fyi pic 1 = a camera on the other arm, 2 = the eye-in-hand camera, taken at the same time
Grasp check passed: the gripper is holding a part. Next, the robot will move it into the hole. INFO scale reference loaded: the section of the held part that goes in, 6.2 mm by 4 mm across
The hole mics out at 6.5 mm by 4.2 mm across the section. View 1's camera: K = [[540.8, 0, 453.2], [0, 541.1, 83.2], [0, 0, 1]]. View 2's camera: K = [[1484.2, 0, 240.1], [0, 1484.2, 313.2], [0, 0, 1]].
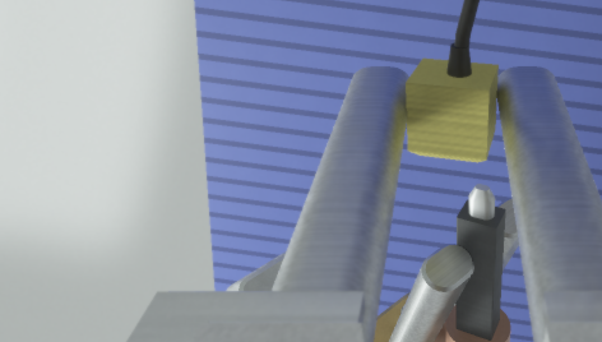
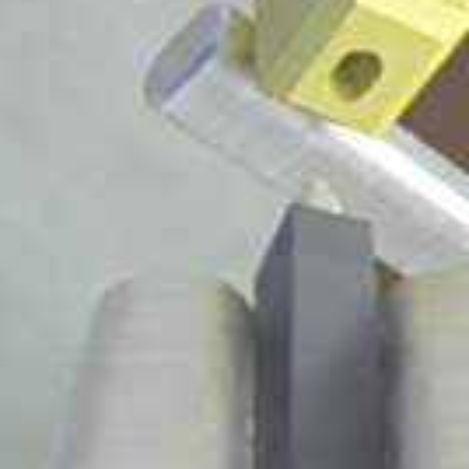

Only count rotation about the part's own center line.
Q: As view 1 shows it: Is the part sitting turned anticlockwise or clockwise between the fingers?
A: Anticlockwise
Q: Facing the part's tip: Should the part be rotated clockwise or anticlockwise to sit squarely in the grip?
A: Clockwise
